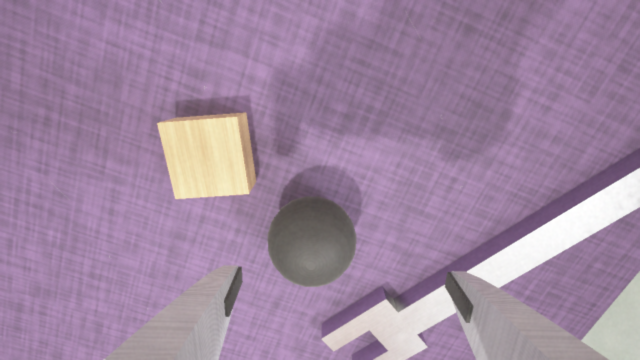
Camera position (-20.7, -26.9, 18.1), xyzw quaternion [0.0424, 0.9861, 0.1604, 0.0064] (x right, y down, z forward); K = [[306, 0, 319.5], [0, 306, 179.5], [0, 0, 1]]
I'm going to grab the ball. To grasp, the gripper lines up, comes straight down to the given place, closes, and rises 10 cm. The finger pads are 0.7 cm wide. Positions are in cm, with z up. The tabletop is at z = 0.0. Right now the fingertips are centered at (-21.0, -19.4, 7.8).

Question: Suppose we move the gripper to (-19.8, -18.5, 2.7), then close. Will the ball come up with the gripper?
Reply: Yes.
